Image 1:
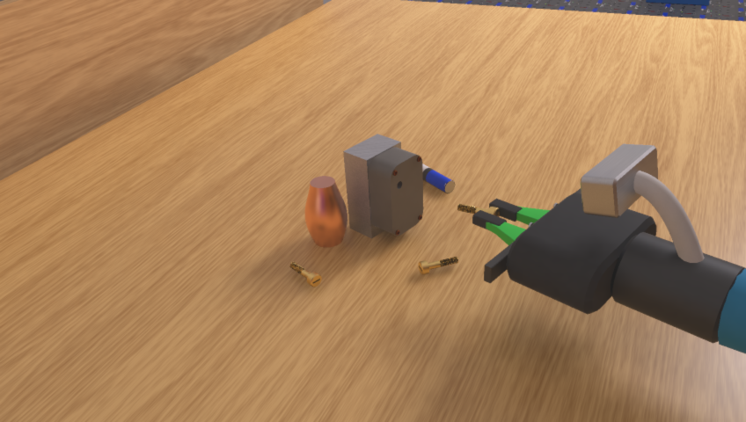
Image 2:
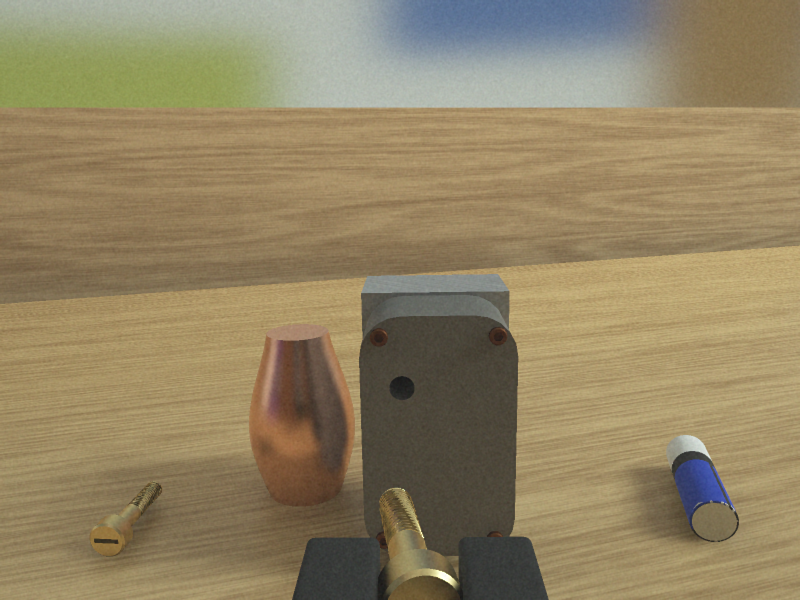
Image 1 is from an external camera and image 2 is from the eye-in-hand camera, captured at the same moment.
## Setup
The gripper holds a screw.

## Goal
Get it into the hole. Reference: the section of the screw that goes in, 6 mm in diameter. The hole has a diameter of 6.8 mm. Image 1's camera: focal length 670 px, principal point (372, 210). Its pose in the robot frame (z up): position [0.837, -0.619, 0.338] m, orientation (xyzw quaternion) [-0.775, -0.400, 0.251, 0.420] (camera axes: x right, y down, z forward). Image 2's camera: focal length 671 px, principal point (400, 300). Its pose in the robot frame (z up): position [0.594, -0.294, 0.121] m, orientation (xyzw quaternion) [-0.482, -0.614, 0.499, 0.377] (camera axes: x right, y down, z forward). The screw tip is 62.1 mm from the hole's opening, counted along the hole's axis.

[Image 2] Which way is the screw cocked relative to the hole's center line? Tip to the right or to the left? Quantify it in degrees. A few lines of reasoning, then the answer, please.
Tip at (395, 502)
20 mm back along its center line: (410, 560)
If it were straight, that would be at (391, 571)
The difference has a component of 17.9 px to the right
At about 6.74 px/mm, that's 17.9 / 6.74 = 2.7 mm
Its tail end leans asin(2.7 / 20) = 8° that way, so its tip points to the left
So: 8 degrees left
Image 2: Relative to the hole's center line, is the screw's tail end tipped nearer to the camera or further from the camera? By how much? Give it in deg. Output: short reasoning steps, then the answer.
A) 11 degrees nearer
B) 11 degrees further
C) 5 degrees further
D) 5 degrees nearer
Tip at (395, 502)
20 mm back along its center line: (410, 560)
If it were straight, that would be at (391, 571)
The difference has a component of 11.0 px nearer to the camera
At about 5.99 px/mm, that's 11.0 / 5.99 = 1.8 mm
Its tail end leans asin(1.8 / 20) = 5° that way, so its tip points further from the camera
So: D
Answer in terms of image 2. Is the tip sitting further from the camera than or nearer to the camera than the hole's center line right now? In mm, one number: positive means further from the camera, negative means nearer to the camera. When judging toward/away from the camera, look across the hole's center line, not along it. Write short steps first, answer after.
Image 2: tip at (395, 502), hole at (401, 388)
Image 1: tip at (458, 207), hole at (399, 185)
Let g be the gap along the axis, d the offset away from image 2's camera, and s the offset to the right in image 2
s ≈ -0.2 mm
In image 2 it looks 20.2 mm out along the axis: 0.34 g + 0.94 d = 20.2
In image 1 it looks 50.0 mm out along the axis: 0.81 g + 0.32 d + 0.49 s = 50.0
Solving: g = 62.3 mm, d = -1.0 mm
So: -1.0
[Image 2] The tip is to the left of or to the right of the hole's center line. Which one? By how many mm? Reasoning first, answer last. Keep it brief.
Tip at (395, 502), hole at (401, 388)
Gap along the axis ≈ 62.1 mm
Pushed straight in, it lands at (401, 383)
Its miss has a component of 0.7 px to the left
Scale that way ≈ 3.73 px/mm
Offset = 0.7 / 3.73 = 0.2 mm
So: 0.2 mm left
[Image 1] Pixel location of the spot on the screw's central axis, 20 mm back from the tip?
(481, 211)
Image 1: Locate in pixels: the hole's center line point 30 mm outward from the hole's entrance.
(427, 195)
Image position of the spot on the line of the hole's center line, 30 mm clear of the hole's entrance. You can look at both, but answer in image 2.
(399, 434)
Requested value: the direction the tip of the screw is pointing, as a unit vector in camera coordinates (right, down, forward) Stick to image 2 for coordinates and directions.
[-0.12, -0.13, 0.98]
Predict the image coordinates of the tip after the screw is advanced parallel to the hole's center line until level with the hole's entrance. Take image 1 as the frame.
(399, 183)
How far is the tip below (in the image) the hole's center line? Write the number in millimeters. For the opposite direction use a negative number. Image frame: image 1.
-1.0
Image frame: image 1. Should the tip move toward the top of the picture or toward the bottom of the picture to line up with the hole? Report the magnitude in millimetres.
1.0 mm down
